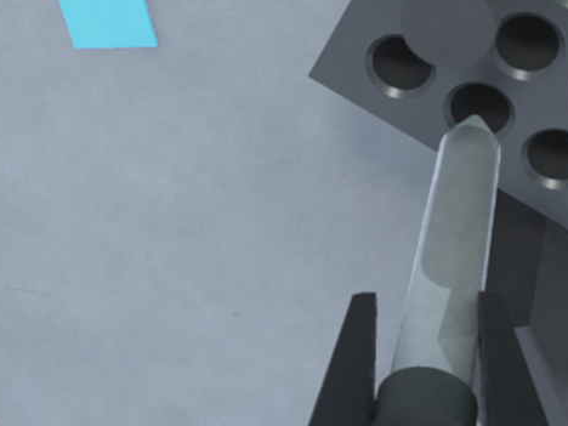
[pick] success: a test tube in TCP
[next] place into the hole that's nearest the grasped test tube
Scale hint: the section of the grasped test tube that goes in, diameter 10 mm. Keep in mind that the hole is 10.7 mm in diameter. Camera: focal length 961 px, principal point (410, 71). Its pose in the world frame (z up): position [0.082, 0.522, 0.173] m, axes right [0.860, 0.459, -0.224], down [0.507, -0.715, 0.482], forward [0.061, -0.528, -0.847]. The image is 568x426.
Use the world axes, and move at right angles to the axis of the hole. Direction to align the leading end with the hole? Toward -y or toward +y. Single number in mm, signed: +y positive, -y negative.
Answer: -1

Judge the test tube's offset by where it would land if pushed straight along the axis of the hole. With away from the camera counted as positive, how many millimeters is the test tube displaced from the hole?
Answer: -1 mm

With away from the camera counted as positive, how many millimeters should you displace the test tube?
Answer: 1 mm

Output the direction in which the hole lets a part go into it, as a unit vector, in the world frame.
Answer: [0.00, 0.00, -1.00]

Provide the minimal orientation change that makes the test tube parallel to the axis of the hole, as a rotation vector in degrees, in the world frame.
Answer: [2, -4, 0]
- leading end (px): (475, 121)
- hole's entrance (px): (478, 113)
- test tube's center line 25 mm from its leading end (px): (459, 211)
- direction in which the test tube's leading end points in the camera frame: [0.15, -0.49, 0.86]
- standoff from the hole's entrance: 4 mm
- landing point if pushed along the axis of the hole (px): (479, 109)
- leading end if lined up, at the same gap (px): (475, 125)
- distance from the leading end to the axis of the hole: 1 mm
